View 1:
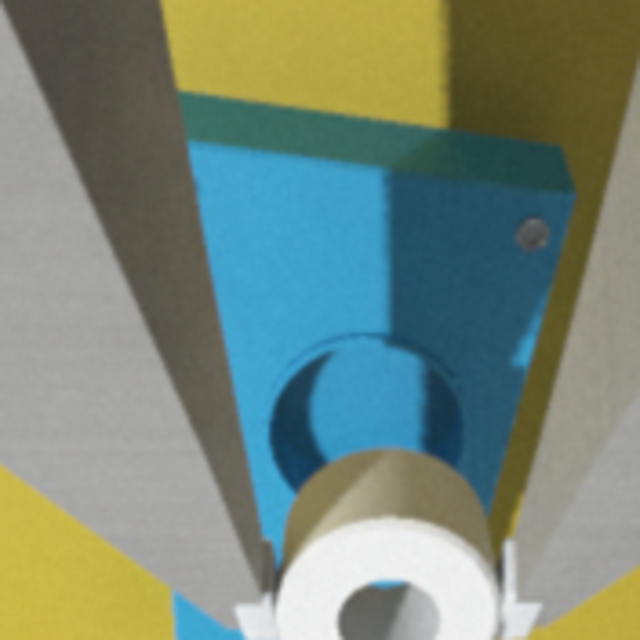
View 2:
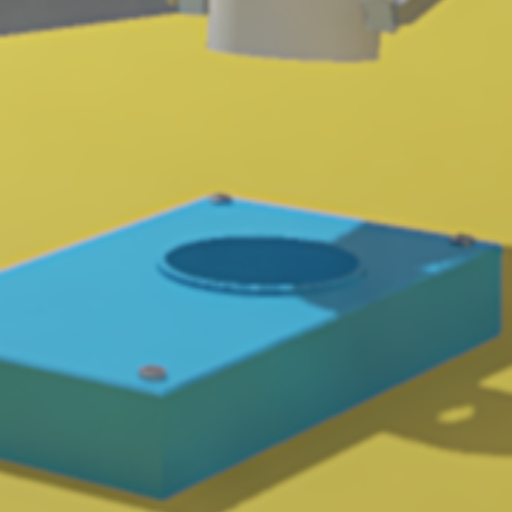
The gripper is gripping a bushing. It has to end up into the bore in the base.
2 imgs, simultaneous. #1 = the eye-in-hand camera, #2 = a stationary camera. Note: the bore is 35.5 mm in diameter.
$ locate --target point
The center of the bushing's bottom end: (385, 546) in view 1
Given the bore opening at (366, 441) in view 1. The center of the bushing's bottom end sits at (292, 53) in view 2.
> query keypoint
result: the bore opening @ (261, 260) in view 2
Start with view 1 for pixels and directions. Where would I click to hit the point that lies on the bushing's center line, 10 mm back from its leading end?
(387, 584)

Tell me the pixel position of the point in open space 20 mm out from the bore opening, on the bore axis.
(367, 512)

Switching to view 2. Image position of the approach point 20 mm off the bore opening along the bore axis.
(261, 153)

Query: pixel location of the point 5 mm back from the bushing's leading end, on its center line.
(294, 25)

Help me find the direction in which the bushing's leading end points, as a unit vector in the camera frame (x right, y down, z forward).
[-0.05, 1.00, 0.06]

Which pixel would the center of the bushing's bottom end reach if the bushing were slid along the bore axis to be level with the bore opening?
(291, 253)

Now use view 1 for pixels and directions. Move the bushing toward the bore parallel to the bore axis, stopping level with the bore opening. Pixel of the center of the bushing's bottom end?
(381, 403)

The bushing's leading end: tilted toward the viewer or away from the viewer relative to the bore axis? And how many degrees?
7° away

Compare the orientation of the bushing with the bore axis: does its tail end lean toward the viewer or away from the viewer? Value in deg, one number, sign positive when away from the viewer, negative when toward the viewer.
-7

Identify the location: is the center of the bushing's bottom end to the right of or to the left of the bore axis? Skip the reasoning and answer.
Right

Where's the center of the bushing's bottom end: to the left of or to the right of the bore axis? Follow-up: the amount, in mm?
2.8 mm right

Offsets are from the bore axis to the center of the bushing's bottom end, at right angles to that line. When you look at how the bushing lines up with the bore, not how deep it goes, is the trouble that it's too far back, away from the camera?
No

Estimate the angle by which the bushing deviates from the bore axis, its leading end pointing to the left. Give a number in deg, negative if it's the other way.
0
